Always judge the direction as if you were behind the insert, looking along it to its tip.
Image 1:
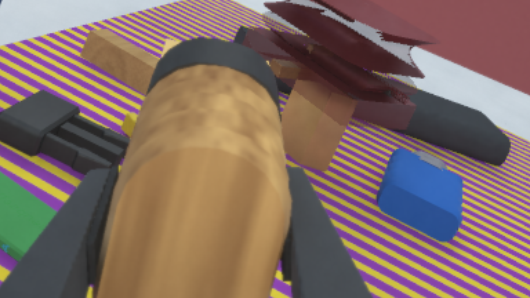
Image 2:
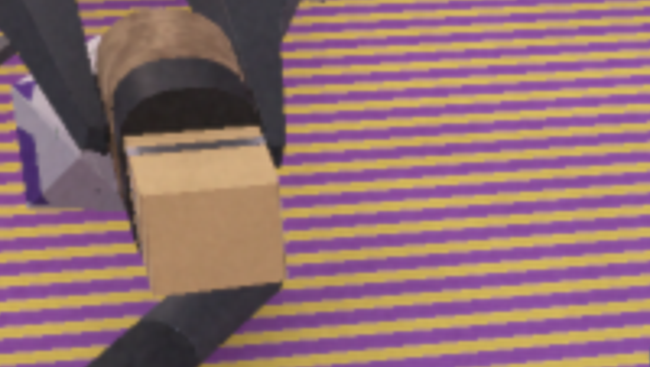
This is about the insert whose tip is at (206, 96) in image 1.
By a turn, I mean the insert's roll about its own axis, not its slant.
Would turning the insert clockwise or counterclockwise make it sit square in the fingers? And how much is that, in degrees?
Counterclockwise, 13°

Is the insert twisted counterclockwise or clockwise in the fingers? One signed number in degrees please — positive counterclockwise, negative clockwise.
-13

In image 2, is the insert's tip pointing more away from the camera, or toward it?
Toward
